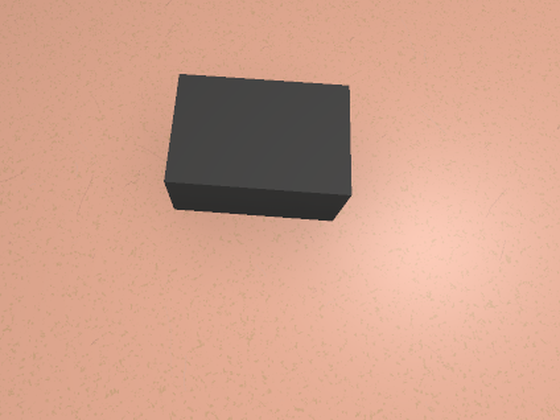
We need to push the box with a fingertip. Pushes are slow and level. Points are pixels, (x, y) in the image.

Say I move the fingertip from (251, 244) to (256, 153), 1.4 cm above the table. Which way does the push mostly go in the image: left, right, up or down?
up

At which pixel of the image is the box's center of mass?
(258, 149)

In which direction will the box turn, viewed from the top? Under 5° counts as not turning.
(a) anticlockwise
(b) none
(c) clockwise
b
